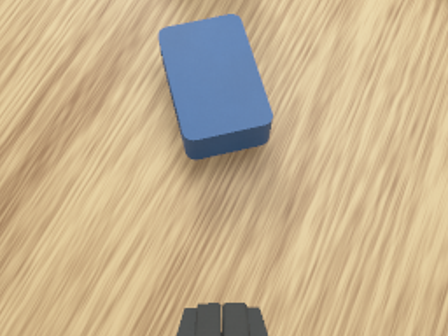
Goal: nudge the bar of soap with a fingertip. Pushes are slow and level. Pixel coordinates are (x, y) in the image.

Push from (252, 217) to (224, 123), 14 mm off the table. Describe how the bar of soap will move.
It slides along with almost no turn.
